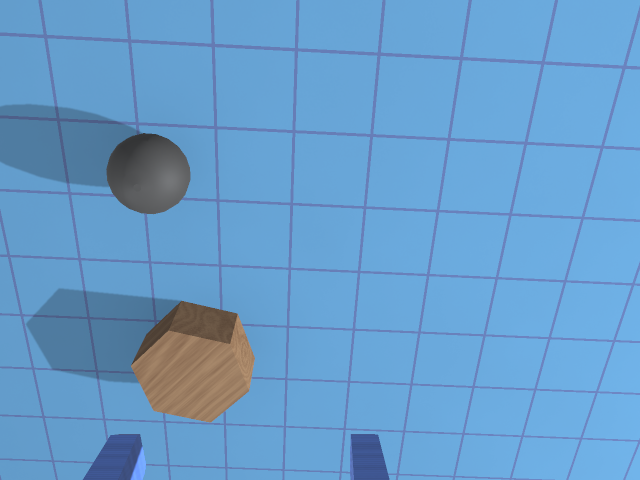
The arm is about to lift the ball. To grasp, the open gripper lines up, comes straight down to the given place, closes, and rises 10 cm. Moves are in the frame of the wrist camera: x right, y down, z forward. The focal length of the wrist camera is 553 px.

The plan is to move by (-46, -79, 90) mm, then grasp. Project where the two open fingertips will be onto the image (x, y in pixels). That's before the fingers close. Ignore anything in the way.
(102, 179) and (228, 178)

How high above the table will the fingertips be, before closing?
19 mm

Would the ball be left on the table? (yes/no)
no

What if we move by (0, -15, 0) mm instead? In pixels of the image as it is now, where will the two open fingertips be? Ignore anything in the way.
(143, 392) and (350, 392)

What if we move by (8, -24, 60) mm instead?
(216, 321) and (362, 321)

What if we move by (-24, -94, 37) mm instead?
(104, 115) and (268, 115)

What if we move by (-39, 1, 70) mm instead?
(98, 381) and (237, 381)
